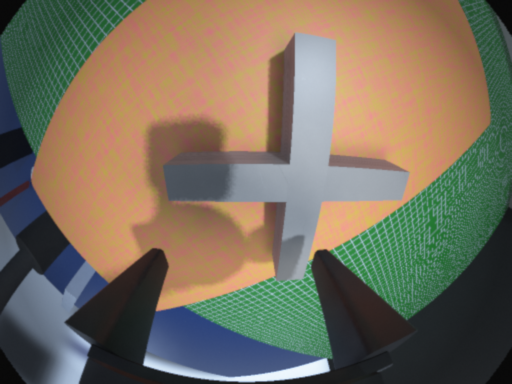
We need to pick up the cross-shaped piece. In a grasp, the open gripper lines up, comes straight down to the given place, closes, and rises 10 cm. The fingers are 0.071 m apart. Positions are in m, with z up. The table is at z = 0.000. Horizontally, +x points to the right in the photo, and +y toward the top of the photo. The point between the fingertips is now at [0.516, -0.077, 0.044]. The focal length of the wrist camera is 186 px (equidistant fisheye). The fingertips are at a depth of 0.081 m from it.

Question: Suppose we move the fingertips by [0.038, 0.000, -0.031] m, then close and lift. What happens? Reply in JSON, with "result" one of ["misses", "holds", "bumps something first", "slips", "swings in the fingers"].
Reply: {"result": "holds"}

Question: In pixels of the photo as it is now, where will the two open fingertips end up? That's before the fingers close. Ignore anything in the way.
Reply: [245, 223] and [352, 220]
